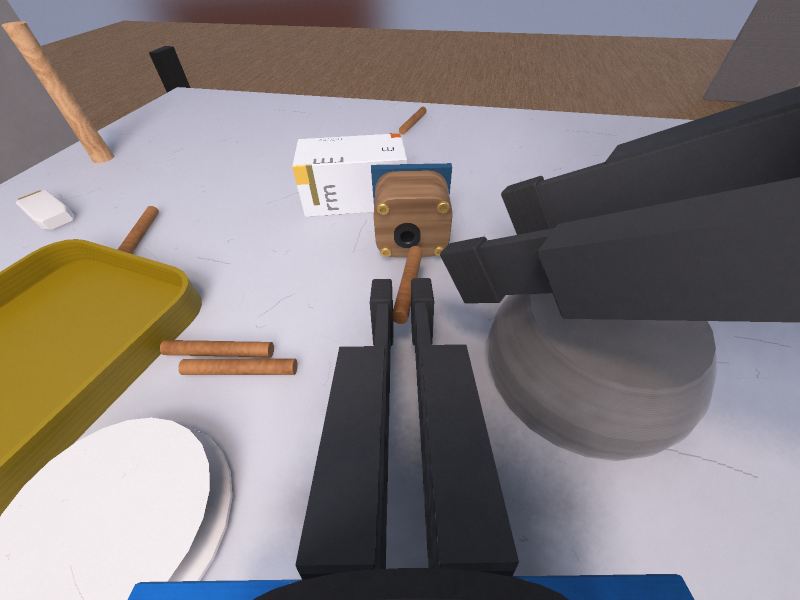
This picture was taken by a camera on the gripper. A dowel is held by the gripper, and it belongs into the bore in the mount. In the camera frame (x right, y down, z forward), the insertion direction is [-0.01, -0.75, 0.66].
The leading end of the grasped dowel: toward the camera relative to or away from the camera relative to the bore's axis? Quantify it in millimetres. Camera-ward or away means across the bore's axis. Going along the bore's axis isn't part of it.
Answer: away, 0.8 mm
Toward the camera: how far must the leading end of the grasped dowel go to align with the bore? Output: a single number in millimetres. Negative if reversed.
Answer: 0.8
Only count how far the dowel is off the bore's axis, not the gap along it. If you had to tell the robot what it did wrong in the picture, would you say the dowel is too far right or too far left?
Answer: I'd say it's too far right.
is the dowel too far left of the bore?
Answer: no
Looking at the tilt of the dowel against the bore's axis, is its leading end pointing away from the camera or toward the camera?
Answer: away
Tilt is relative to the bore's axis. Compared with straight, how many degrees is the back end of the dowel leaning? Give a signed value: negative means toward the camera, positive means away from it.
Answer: -7°
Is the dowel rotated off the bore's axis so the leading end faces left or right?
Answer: right
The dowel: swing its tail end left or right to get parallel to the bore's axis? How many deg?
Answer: right, 10 deg
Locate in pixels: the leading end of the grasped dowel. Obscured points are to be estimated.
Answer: (415, 251)
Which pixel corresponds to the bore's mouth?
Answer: (407, 237)
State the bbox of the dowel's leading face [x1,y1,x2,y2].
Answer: [409, 245, 422, 257]
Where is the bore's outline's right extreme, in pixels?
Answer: (414, 237)
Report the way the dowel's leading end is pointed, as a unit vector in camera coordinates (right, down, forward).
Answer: [0.17, -0.67, 0.72]
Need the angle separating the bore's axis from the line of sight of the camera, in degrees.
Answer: 38 deg
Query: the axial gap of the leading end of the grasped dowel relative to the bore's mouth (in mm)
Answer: 11.1 mm
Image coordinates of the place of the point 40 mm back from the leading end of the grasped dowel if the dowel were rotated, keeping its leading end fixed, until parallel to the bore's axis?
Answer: (419, 310)
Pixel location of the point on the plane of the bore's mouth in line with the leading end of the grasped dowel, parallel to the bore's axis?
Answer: (415, 238)
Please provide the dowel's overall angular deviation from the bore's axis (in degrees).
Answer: 12 deg
